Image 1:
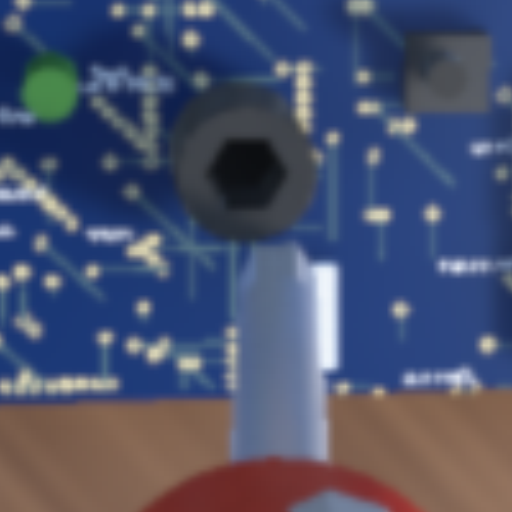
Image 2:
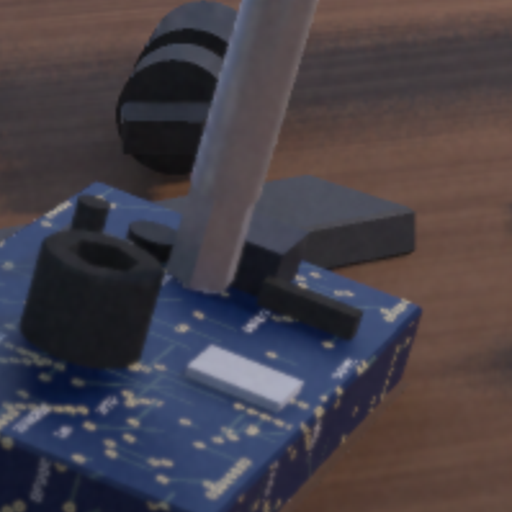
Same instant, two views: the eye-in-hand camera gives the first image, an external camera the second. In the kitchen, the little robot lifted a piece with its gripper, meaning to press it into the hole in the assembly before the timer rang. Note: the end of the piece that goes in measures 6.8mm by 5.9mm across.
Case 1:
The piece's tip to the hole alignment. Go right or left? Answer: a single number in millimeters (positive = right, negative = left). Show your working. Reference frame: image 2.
Tip at (198, 278), hole at (103, 255)
Gap along the axis ≈ 0.4 mm
Pushed straight in, it lands at (197, 281)
Its miss has a component of 97.2 px right
Scale that way ≈ 10.38 px/mm
Offset = 97.2 / 10.38 = 9.4 mm
Answer: -9.4
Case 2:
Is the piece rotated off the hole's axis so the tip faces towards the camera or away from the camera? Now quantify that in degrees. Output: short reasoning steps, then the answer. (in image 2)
Tip at (198, 278)
20 mm back along its center line: (252, 94)
If it were straight, that would be at (253, 87)
The difference has a component of 5.7 px towards the camera
At about 3.1 px/mm, that's 5.7 / 3.1 = 1.8 mm
Its back end leans asin(1.8 / 20) = 5° that way, so its tip points away from the camera
Answer: 5° away
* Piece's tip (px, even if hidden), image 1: (277, 276)
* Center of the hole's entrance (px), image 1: (246, 174)
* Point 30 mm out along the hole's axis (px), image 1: (279, 275)
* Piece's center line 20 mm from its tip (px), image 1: (278, 356)
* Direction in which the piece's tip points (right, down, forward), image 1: [-0.01, -0.31, 0.95]
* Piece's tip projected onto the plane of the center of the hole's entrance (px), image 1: (277, 274)
